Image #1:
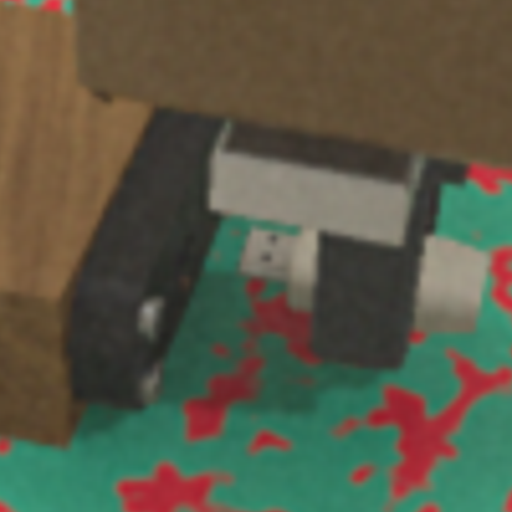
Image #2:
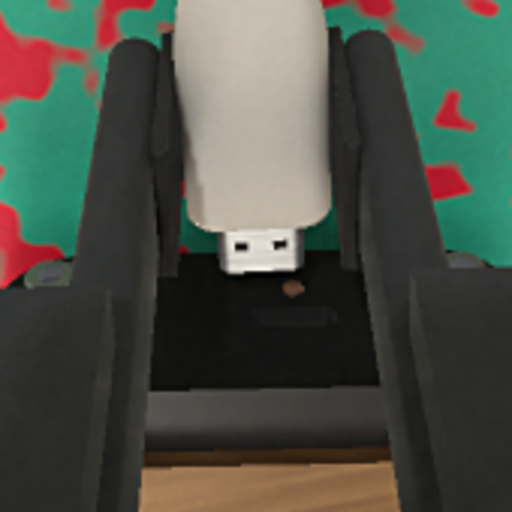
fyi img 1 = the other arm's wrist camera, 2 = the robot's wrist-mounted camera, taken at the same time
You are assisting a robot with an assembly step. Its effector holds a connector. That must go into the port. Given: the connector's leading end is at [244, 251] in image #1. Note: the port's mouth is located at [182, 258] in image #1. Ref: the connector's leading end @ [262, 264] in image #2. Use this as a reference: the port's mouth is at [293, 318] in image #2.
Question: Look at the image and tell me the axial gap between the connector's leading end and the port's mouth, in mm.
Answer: 7.5 mm

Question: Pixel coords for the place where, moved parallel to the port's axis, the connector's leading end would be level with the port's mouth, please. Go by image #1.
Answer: [188, 240]

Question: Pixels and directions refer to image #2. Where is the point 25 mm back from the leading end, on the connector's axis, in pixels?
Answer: [250, 40]

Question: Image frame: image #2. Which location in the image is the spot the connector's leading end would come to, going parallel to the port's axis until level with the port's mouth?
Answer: [264, 322]

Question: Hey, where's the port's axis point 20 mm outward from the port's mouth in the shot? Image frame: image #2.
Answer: [289, 153]

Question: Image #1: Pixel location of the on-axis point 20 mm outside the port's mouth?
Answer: [334, 287]

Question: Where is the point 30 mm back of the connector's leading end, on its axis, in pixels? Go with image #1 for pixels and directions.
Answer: [472, 292]

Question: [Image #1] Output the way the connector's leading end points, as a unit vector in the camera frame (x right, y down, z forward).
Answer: [-0.98, -0.19, 0.08]

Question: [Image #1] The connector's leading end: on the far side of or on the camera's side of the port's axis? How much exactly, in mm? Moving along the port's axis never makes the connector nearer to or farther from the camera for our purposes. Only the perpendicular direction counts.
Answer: Far side, 1.8 mm

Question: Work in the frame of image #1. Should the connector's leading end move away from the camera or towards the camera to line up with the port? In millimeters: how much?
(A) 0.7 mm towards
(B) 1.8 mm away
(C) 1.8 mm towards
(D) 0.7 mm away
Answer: C
